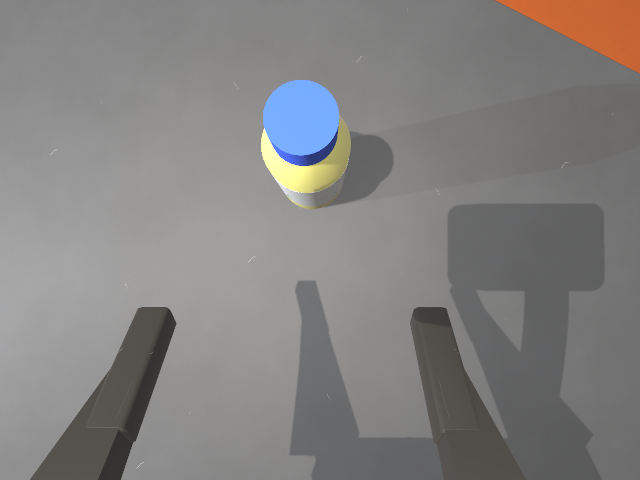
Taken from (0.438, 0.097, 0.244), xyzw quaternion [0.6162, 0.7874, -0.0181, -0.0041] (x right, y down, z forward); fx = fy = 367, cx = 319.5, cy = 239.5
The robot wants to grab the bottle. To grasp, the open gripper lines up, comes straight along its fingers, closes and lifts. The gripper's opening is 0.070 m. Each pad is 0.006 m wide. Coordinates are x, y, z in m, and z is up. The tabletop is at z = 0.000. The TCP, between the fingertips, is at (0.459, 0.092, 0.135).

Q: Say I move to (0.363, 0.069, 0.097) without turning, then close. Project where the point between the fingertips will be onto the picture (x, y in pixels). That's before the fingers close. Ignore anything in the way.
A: (302, 57)

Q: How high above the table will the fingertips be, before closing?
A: 0.097 m

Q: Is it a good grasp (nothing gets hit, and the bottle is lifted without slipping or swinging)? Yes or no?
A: No

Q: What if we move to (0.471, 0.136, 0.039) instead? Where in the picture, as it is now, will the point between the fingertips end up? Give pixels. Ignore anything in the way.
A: (380, 326)

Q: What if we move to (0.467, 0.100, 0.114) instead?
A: (314, 332)

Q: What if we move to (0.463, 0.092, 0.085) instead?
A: (300, 305)

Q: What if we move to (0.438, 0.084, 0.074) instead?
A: (298, 243)
